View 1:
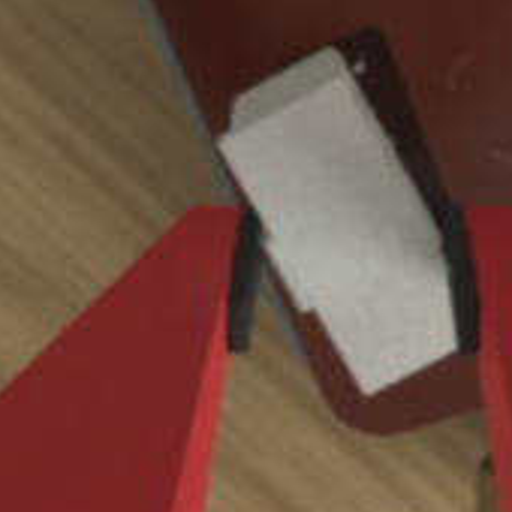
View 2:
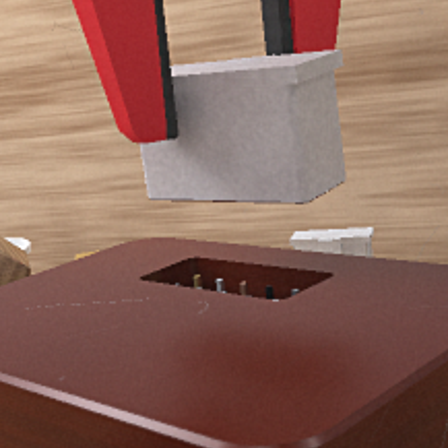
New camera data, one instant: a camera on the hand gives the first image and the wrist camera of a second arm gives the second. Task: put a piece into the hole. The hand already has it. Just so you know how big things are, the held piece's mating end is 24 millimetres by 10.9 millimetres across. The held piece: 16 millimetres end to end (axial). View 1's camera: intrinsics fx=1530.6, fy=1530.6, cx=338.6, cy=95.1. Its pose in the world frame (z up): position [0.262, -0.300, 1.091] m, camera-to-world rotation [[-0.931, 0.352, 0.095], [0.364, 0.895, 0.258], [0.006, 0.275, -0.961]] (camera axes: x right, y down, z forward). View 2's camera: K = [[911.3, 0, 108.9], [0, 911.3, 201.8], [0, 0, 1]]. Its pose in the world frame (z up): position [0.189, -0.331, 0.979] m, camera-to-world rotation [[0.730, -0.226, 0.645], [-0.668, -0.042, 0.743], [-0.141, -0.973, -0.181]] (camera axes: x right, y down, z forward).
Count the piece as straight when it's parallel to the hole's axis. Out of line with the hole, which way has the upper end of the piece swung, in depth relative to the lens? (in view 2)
Toward the lens
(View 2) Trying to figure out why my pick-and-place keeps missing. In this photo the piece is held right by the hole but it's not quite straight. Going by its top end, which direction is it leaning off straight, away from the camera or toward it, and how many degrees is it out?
Toward the camera, 2.7°
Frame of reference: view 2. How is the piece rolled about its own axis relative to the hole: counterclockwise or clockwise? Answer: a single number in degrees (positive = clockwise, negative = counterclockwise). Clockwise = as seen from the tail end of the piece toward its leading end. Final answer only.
-7.0
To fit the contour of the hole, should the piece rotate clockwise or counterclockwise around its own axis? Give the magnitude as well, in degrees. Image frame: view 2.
Clockwise, 7.0°
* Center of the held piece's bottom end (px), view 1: (344, 182)
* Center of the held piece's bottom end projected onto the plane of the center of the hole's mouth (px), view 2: (253, 273)
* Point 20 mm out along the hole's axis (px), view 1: (375, 227)
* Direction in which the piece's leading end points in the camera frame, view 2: [0.17, 0.96, 0.22]
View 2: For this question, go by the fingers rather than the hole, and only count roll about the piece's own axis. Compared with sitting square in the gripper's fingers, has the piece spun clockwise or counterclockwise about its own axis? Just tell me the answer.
Counterclockwise
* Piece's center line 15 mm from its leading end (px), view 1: (353, 236)
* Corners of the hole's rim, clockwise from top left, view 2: (134, 279), (192, 256), (338, 273), (281, 301)
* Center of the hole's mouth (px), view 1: (369, 155)
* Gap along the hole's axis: 11 mm
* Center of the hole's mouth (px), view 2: (232, 276)
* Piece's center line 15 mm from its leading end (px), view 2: (227, 75)
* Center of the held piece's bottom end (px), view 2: (244, 190)
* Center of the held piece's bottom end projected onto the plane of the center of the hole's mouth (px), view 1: (343, 145)
